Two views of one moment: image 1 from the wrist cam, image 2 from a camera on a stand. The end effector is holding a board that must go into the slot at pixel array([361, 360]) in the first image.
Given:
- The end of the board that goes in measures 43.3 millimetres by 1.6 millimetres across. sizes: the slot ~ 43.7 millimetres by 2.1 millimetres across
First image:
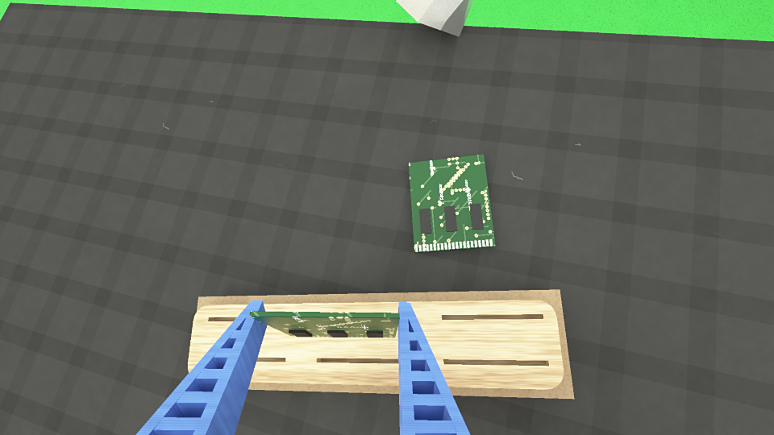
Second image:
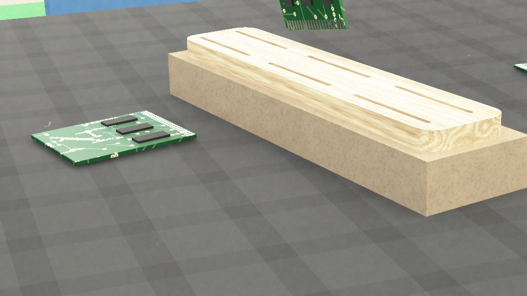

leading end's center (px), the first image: x=343, y=335
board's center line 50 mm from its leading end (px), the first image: x=326, y=316
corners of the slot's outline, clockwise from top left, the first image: x=316, y=357, x=409, y=359, x=409, y=363, x=316, y=362
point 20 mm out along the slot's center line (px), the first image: x=349, y=366
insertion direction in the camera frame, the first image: [0.18, 0.26, 0.95]
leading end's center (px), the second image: x=316, y=29
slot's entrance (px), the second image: x=337, y=66
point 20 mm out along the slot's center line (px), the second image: x=336, y=17
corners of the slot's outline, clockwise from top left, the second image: x=305, y=56, x=309, y=55, x=371, y=76, x=367, y=77
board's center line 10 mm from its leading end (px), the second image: x=310, y=4
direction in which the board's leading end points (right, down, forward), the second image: [0.26, 0.94, 0.24]
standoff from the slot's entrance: 17.6 mm
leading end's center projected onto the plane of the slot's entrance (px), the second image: x=317, y=72
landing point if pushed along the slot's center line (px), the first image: x=355, y=333
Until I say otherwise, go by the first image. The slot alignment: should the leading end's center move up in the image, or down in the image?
down
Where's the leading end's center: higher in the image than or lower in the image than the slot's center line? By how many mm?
higher, 12.3 mm
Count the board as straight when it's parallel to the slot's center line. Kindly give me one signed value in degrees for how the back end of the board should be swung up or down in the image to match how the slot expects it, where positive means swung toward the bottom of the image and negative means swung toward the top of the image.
+5°
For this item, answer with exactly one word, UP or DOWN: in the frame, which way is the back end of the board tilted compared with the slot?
UP
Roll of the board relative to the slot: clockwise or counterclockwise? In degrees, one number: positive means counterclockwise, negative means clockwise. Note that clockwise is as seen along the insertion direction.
0
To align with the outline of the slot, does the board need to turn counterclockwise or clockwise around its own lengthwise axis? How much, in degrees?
0°
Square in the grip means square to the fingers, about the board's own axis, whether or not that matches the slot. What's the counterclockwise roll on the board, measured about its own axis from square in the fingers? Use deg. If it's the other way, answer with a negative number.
0
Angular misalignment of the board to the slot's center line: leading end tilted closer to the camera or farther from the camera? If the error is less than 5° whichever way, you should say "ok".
farther
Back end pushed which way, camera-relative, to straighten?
Away from the camera.
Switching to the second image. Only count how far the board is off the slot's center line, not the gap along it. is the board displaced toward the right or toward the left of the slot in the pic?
toward the left
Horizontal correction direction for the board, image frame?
right
